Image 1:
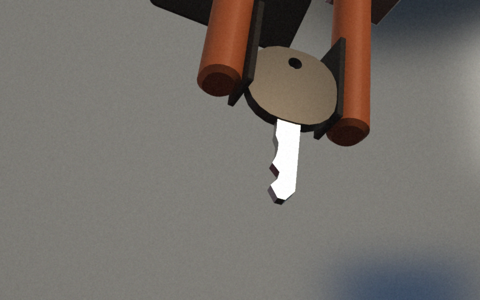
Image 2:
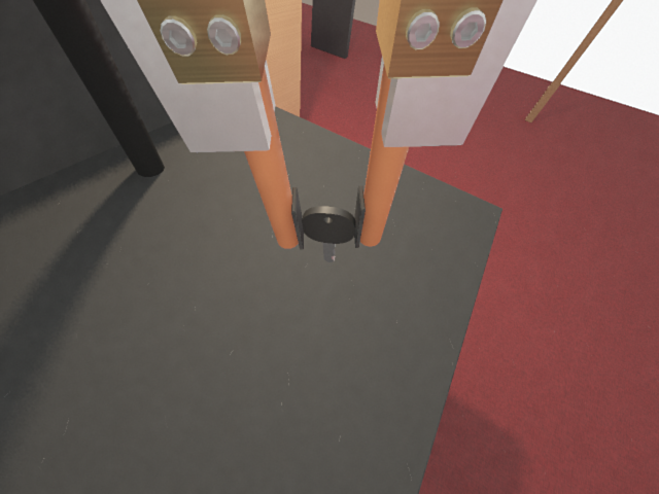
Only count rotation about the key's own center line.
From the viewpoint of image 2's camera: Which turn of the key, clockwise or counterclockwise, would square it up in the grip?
counterclockwise
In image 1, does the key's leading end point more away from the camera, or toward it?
toward
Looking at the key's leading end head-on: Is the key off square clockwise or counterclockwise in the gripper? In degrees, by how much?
counterclockwise, 9 deg
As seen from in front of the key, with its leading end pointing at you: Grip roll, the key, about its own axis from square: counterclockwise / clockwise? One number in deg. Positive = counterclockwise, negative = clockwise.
9
